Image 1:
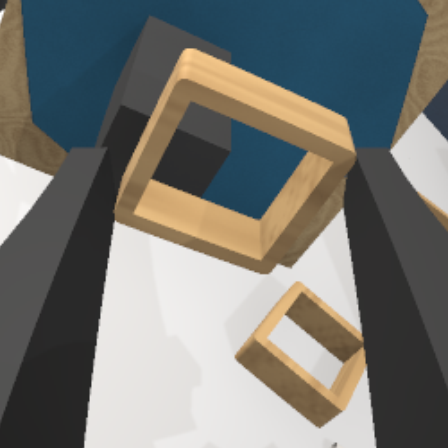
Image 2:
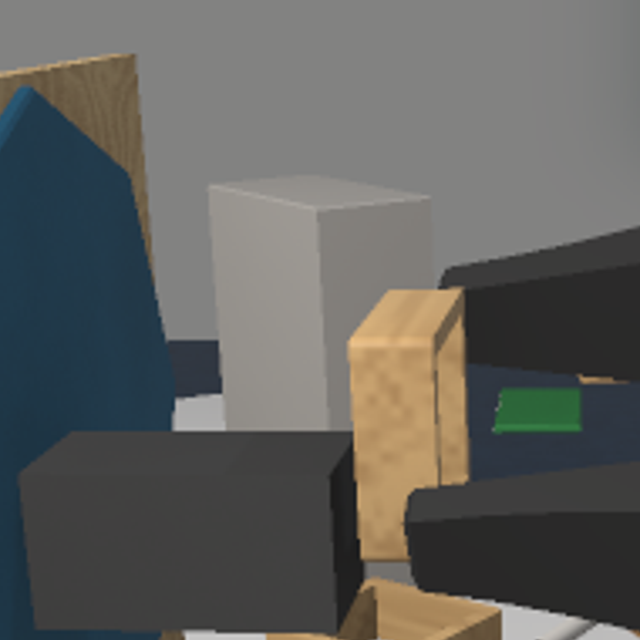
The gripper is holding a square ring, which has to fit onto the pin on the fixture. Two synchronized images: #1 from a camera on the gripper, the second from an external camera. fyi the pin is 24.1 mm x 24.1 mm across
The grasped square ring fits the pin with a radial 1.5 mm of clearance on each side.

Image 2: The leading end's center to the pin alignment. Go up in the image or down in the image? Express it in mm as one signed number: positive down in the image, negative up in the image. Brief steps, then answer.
Leading end at [375, 420], pin at [348, 529]
Gap along the axis ≈ 2.9 mm
Pushed straight on, it lands at [356, 420]
Its miss has a component of 109.0 px up in the image
Scale that way ≈ 6.6 px/mm
Offset = 109.0 / 6.6 = 16.5 mm
So: 16.5
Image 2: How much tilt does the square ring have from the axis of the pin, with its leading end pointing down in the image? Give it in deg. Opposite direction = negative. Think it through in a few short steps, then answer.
Leading end at [375, 420]
10 mm back along its center line: [440, 421]
If it were straight, that would be at [440, 420]
The difference has a component of 0.3 px down in the image
At about 6.57 px/mm, that's 0.3 / 6.57 = 0.0 mm
Its tail end leans asin(0.0 / 10) = 0° that way
So: 0
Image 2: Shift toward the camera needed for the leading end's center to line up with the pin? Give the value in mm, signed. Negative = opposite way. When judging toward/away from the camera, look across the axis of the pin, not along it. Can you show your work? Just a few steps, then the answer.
Image 2: leading end at [375, 420], pin at [348, 529]
Image 1: leading end at [230, 151], pin at [152, 171]
Let g be the gap along the axis, d the offset away from image 2's camera, and s the offset downward in image 2
s ≈ -16.5 mm
In image 2 it looks 4.0 mm out along the axis: 0.98 g + 0.19 d + 0.01 s = 4.0
In image 1 it looks 14.3 mm across the axis (right is positive): 0.85 d - 0.53 s = 14.3
Solving: g = 3.0 mm, d = 6.5 mm
So: 6.5
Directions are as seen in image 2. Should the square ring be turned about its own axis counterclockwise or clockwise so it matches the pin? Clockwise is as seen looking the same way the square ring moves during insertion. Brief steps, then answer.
Across its leading end, its midline runs from [369, 311] to [381, 525]
Matched to the pin, that would run from [370, 310] to [380, 526]
So it's rolled about 2° counterclockwise
So: Clockwise
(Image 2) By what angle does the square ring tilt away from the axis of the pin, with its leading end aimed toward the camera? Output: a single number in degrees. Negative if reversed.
-1
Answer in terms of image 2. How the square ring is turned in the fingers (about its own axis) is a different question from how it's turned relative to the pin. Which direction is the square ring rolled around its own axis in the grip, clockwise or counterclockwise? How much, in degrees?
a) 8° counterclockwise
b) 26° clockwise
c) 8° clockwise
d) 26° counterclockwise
b
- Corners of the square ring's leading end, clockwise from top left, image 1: [186, 44], [350, 119], [266, 236], [120, 181]
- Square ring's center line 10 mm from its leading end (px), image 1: [229, 182]
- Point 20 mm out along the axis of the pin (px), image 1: [141, 237]
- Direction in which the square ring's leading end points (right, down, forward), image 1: [0.02, -0.63, 0.78]
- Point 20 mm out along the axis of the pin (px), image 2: [481, 530]
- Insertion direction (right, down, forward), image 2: [-0.99, -0.01, 0.13]
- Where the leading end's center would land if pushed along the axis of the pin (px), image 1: [230, 142]
